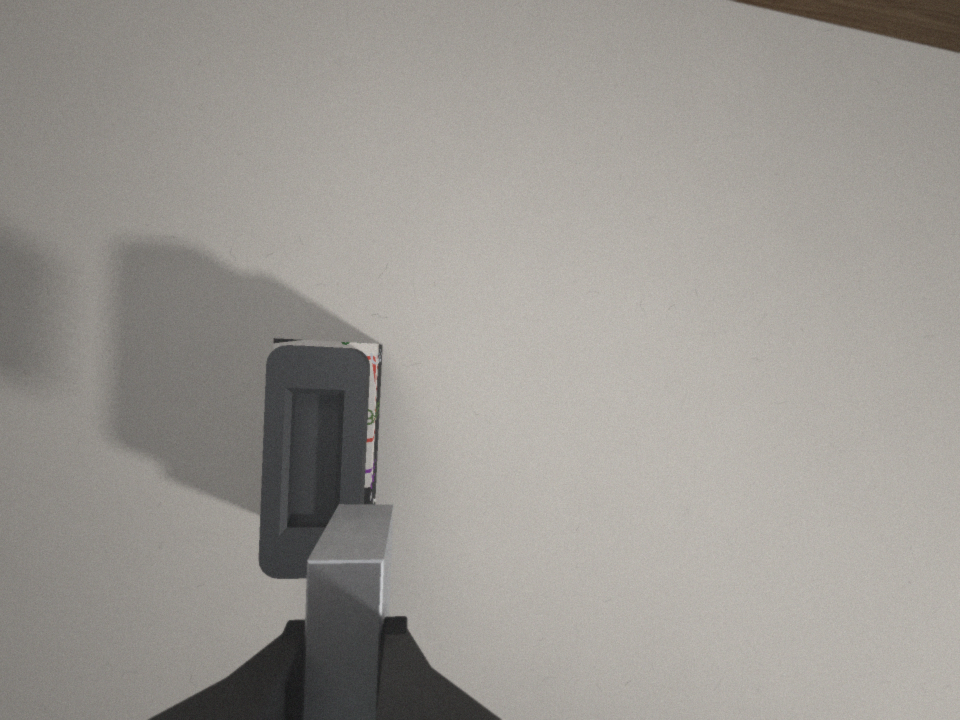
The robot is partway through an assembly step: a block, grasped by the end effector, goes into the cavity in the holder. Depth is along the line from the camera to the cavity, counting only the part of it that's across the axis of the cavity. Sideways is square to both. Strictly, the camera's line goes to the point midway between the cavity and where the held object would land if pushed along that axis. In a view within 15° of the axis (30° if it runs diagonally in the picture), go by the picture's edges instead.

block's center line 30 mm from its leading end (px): (347, 653)
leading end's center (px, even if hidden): (363, 588)
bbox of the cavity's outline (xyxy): [285, 393, 338, 529]
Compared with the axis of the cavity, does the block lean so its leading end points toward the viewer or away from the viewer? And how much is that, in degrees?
away, 1°
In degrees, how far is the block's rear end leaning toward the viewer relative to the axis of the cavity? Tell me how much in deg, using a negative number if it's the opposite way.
1
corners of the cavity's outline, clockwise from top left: (290, 393), (338, 395), (332, 529), (285, 529)
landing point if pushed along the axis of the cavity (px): (374, 529)
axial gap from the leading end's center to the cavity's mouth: 44 mm
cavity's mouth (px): (312, 462)
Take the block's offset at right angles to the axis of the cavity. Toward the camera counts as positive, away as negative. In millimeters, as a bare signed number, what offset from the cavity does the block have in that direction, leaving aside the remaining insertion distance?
-14
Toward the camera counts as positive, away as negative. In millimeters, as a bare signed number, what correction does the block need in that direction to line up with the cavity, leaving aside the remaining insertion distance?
14
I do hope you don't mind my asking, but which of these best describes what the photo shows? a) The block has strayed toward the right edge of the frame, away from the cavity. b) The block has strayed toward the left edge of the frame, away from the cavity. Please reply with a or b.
a
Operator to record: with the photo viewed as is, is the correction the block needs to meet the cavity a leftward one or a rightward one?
Leftward
